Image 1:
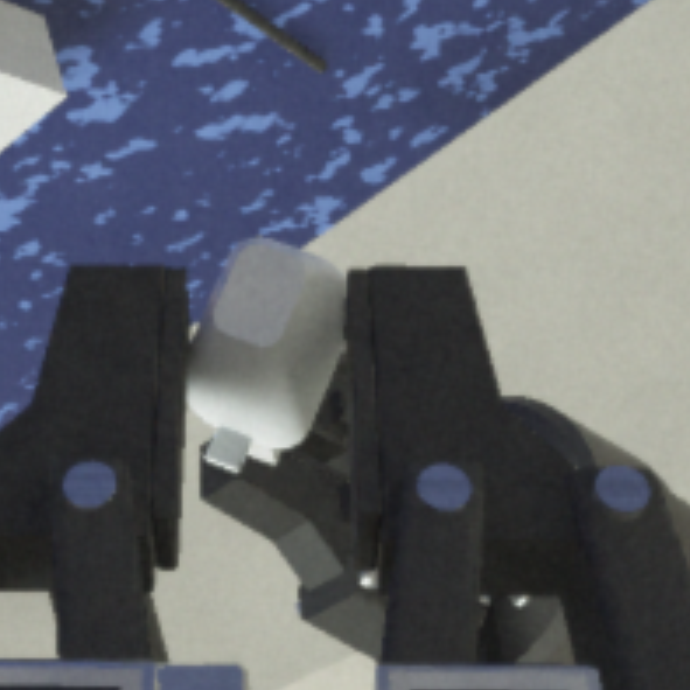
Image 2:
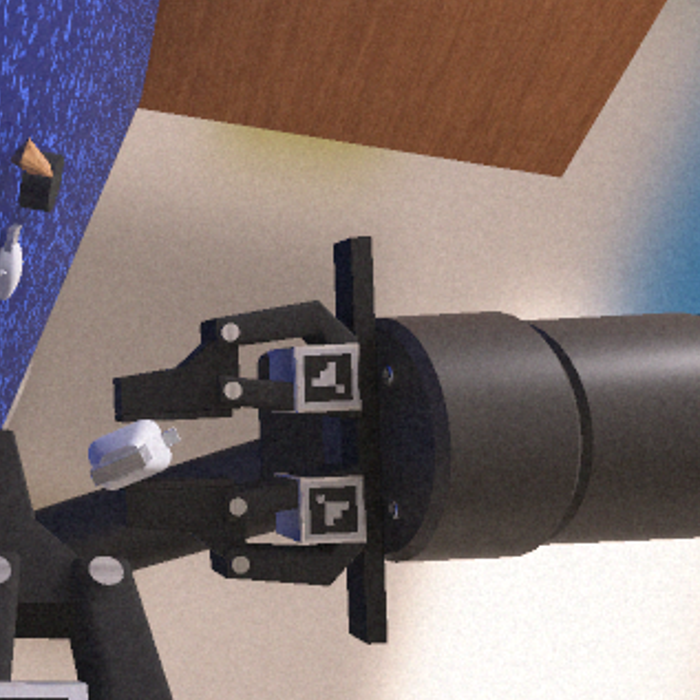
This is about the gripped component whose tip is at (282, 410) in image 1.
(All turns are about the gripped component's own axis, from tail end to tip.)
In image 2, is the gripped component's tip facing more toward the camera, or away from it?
Toward
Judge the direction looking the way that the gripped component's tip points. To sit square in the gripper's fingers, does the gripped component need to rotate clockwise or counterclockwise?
Counterclockwise
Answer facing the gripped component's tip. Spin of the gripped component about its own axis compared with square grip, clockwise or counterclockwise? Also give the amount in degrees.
Counterclockwise, 22°
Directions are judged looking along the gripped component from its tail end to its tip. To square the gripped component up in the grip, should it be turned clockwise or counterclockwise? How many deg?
Counterclockwise, 22°
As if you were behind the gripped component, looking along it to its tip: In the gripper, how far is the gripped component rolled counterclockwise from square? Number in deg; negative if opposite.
-22
